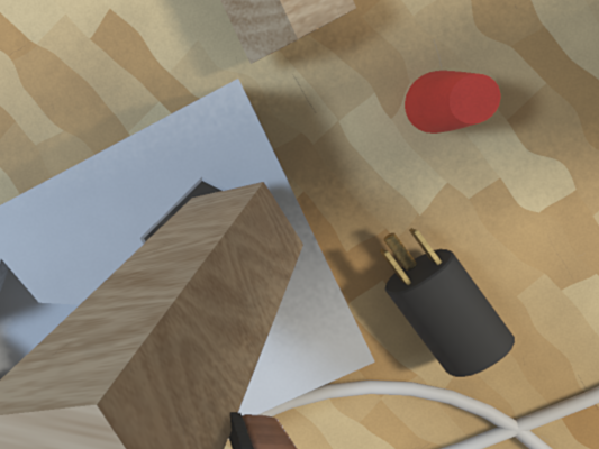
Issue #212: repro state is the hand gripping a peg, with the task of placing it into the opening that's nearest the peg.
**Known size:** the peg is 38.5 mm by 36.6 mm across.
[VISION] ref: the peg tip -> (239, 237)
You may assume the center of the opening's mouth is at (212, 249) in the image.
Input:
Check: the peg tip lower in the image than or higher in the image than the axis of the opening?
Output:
Higher
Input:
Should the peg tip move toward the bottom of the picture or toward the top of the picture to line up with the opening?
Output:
Down
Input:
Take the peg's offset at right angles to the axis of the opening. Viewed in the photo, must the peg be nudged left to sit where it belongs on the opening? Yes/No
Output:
Yes
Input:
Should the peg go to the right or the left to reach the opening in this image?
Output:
The left
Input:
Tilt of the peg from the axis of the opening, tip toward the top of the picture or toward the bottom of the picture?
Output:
Up
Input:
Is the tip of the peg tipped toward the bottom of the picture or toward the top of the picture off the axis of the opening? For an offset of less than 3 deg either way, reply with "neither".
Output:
Up
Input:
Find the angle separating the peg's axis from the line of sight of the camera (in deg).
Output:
19 deg
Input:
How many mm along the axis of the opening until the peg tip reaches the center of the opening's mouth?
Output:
Hard to tell when looking along the axis: probably 0 to 16 mm. A look from the side would help.
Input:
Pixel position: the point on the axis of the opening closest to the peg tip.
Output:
(214, 252)
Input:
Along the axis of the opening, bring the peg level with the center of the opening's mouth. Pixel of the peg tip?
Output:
(237, 235)
